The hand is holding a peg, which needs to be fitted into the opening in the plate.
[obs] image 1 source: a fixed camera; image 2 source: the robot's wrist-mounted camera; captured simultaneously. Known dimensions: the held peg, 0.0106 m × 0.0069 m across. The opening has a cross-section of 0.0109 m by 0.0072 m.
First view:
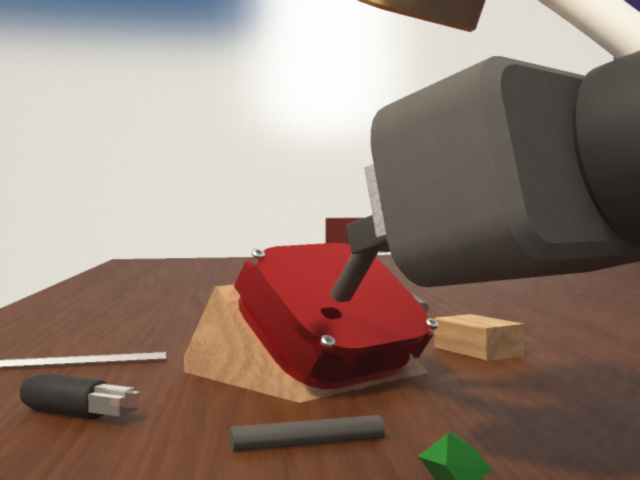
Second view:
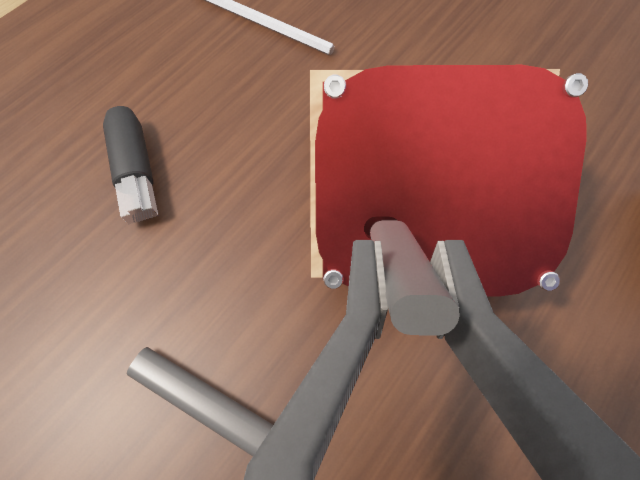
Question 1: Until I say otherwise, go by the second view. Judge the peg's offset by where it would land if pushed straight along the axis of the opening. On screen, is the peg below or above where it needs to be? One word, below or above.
above
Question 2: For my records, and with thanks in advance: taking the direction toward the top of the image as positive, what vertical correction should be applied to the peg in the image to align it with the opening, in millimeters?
-0.7 mm
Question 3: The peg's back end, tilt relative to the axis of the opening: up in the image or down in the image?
Down
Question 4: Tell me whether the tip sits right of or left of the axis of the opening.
Right
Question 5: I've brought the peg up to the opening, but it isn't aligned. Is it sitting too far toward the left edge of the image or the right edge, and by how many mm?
The right edge, 0.9 mm
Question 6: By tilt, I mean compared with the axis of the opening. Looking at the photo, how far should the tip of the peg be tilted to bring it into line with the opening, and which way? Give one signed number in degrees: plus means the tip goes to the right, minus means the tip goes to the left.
-2°
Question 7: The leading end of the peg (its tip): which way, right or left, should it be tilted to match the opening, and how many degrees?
Left, 2°
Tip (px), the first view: [340, 296]
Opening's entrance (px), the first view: [331, 313]
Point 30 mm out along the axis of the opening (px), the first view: [361, 258]
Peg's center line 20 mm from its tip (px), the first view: [360, 260]
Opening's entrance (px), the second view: [382, 228]
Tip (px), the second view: [389, 232]
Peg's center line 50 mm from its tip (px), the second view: [423, 311]
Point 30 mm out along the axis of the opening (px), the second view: [398, 256]
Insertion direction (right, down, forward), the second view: [0.03, -0.24, 0.97]
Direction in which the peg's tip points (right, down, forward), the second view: [0.05, -0.27, 0.96]
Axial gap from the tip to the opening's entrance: 8.9 mm
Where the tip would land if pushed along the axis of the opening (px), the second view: [385, 226]
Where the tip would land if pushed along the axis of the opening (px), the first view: [332, 311]
